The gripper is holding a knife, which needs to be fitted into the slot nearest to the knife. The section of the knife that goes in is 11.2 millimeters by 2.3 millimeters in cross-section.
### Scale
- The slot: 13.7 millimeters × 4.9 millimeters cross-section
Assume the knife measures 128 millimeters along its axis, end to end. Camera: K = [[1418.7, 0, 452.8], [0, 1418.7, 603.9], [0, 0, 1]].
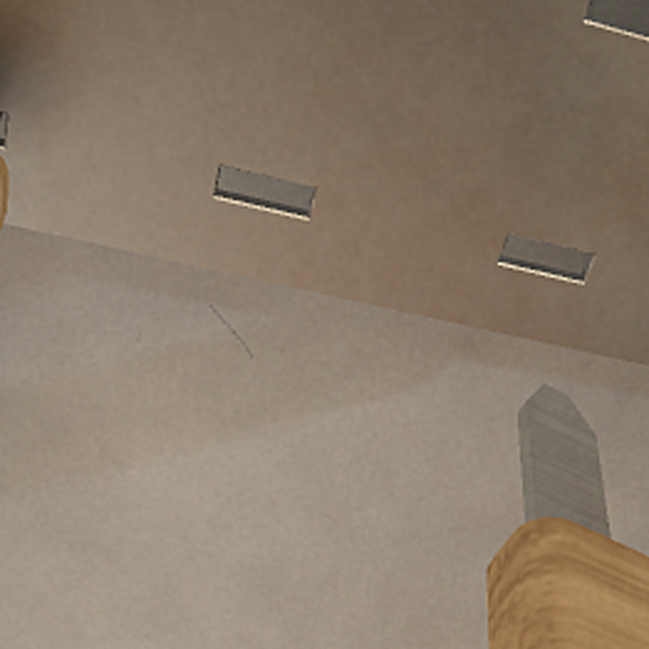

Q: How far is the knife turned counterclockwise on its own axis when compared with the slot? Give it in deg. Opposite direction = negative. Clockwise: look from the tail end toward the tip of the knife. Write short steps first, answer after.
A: Across its tip, its midline runs from [541, 385] to [564, 397]
Matched to the slot, that would run from [539, 388] to [566, 395]
So it's rolled about 13° clockwise
Answer: -13

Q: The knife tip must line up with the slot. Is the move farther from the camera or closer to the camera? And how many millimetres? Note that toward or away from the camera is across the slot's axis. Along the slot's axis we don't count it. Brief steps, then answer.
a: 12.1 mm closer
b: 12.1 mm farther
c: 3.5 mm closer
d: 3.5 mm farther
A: Tip at [553, 391], slot at [546, 259]
Gap along the axis ≈ 28.8 mm
Pushed straight in, it lands at [531, 283]
Its miss has a component of 19.7 px farther from the camera
Scale that way ≈ 5.7 px/mm
Offset = 19.7 / 5.7 = 3.5 mm
Answer: c

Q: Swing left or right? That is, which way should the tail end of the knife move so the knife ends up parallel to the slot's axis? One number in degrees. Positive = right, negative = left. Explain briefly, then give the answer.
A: Tip at [553, 391]
30 mm back along its center line: [567, 525]
If it were straight, that would be at [581, 531]
The difference has a component of 11.8 px left
At about 8.09 px/mm, that's 11.8 / 8.09 = 1.5 mm
Its tail end leans asin(1.5 / 30) = 3° that way, so its tip points right
Answer: 3

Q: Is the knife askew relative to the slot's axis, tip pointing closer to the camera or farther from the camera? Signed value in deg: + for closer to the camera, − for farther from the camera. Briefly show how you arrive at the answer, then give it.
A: If it were straight, the knife would be seen about 36° from end-on
It's seen about 33° from end-on
Its tail end leans 36 - 33 = 3° closer to the camera, so its tip points farther from the camera
Answer: -3

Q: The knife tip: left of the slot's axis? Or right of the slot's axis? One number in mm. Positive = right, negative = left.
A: -3.1

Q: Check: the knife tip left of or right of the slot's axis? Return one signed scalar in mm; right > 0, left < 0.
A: -3.1

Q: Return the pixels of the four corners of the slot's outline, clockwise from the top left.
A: [509, 235], [594, 255], [583, 282], [499, 263]

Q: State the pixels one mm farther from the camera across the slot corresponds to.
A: 5.8

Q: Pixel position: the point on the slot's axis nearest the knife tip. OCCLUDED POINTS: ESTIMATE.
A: [570, 366]
